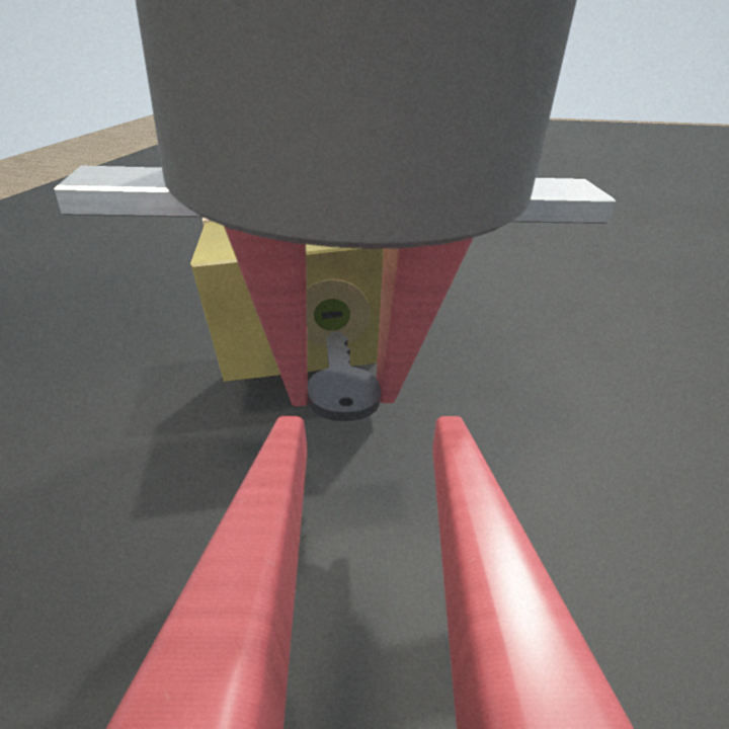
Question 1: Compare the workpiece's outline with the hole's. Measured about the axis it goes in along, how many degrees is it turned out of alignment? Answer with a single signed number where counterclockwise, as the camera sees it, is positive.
-7 degrees
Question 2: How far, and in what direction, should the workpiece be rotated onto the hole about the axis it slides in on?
7 degrees counterclockwise
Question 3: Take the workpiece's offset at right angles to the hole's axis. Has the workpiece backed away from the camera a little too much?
No
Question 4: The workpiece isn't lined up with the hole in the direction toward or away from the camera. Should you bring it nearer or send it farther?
Farther
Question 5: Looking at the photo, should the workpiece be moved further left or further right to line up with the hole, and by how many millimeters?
Further left, 1 mm
